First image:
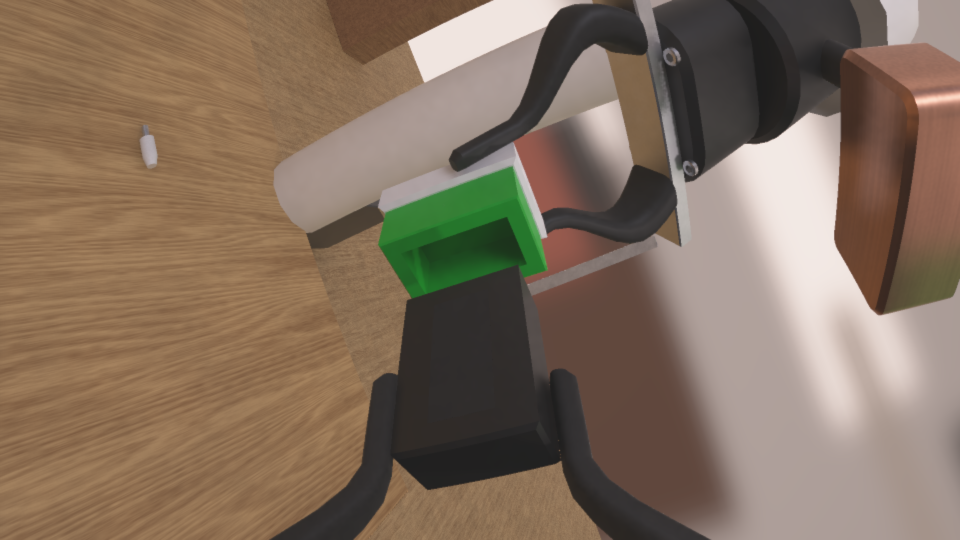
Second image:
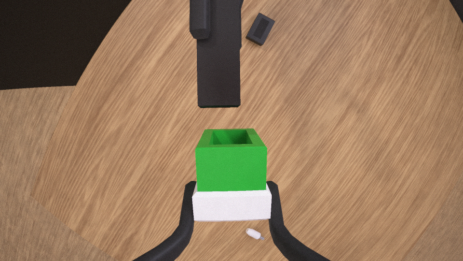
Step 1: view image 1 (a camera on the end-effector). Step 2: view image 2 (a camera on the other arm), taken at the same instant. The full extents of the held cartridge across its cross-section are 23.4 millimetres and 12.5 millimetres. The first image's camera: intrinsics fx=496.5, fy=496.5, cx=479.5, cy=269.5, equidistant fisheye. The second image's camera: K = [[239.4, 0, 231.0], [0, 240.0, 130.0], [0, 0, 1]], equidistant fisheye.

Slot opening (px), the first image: [464, 258]
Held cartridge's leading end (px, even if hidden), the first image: [472, 302]
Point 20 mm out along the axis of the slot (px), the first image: [465, 323]
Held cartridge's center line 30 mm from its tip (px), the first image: [475, 427]
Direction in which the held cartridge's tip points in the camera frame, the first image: [-0.03, -0.62, 0.79]
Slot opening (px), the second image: [230, 136]
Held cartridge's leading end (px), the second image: [219, 105]
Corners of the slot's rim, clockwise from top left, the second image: [212, 130], [245, 129], [252, 143], [208, 144]
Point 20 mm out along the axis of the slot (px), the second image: [229, 78]
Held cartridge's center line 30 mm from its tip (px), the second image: [218, 18]
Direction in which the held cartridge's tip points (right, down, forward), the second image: [0.01, 0.98, 0.17]
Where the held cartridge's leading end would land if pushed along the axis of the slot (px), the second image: [220, 136]
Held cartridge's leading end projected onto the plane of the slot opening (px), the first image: [471, 269]

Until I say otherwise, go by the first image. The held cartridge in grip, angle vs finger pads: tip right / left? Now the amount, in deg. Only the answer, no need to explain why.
0°

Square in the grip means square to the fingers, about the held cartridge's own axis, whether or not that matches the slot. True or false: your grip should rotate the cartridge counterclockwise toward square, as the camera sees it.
False

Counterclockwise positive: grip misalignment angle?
+21°

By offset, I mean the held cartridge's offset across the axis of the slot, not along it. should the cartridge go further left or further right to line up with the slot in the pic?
further left

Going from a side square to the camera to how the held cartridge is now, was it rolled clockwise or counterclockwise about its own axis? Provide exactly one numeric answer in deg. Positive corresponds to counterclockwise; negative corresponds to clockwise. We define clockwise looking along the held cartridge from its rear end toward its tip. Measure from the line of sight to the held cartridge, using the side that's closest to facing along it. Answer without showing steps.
+21

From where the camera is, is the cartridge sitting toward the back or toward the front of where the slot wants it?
back

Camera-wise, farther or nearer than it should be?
Farther
